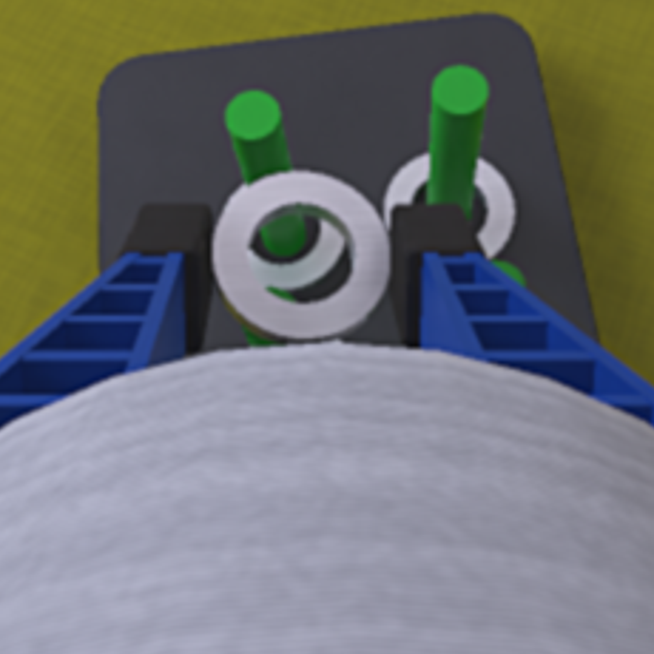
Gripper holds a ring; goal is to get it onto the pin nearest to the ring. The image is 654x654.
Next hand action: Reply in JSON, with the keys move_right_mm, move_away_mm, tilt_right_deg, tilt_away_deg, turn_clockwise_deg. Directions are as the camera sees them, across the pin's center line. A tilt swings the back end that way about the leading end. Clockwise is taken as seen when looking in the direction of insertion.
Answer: {"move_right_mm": -6.8, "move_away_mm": -5.2, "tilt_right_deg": -10, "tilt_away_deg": 1, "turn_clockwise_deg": 0}
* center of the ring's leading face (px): (299, 262)
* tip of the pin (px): (268, 314)
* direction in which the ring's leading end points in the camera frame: [-0.08, 0.47, 0.88]
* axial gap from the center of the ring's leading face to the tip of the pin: 3.6 mm
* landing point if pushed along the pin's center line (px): (301, 270)
